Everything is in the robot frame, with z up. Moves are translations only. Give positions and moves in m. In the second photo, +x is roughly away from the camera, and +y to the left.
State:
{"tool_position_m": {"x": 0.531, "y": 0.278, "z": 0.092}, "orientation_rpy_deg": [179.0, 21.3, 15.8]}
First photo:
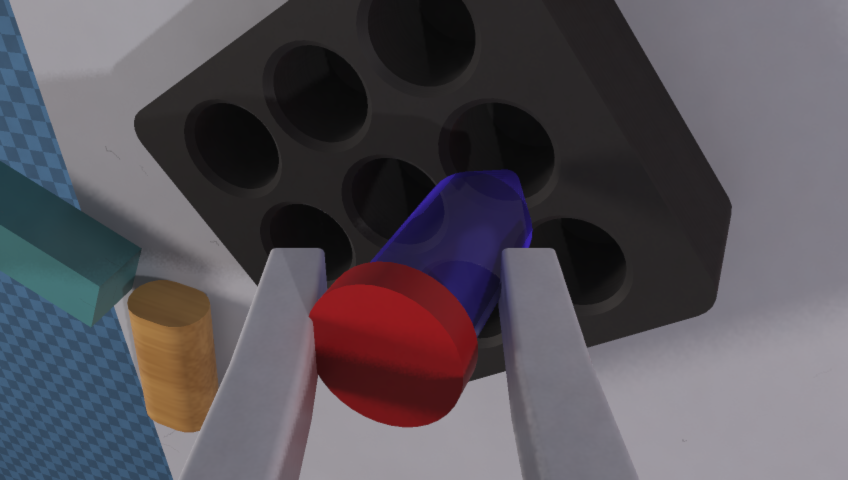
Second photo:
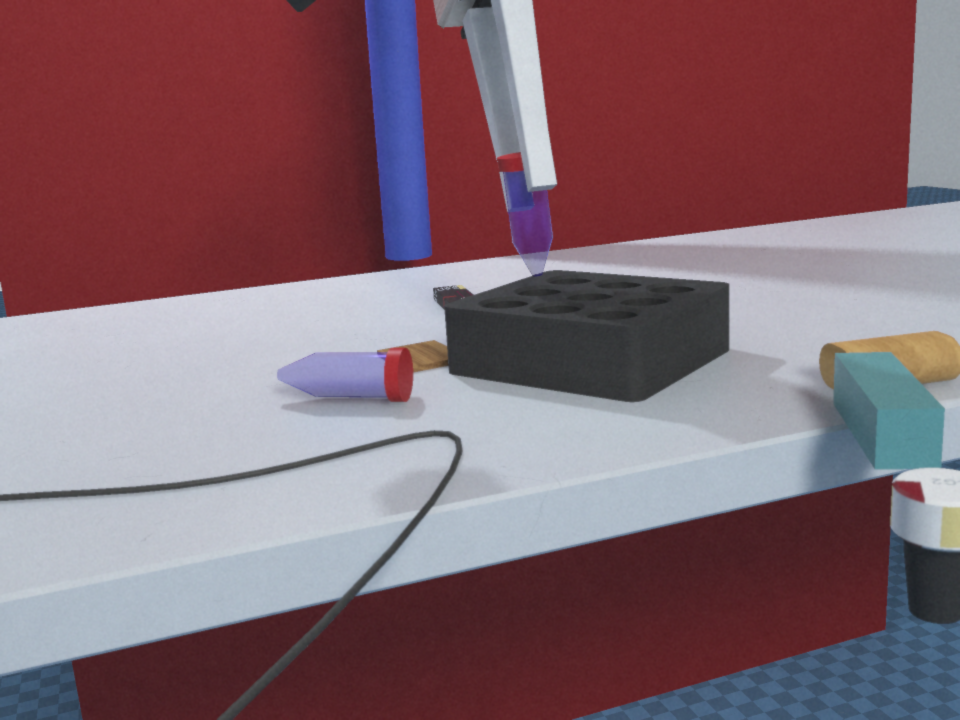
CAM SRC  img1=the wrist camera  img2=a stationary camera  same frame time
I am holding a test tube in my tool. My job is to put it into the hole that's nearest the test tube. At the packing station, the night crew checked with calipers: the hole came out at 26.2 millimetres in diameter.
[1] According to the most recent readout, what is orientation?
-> [179.0, 21.3, 15.8]

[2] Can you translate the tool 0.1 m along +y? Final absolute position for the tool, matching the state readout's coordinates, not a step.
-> {"x": 0.531, "y": 0.378, "z": 0.092}
